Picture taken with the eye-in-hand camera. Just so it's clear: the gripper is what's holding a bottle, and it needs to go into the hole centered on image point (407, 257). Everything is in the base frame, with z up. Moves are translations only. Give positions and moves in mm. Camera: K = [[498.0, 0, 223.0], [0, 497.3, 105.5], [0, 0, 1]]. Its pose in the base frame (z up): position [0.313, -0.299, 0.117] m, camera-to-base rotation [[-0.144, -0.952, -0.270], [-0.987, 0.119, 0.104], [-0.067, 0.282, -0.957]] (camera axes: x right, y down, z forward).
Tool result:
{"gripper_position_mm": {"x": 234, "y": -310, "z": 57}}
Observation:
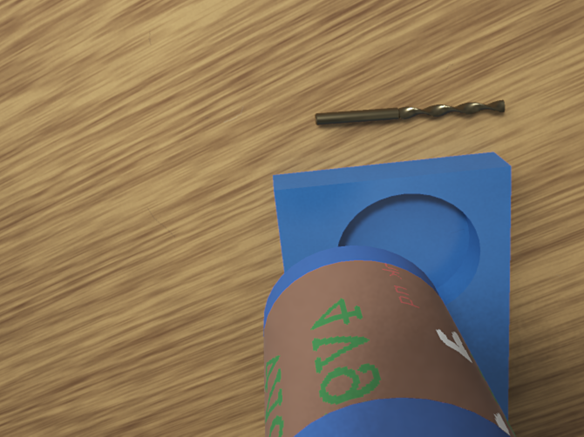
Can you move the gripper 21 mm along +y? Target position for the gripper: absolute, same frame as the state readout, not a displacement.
{"x": 234, "y": -289, "z": 57}
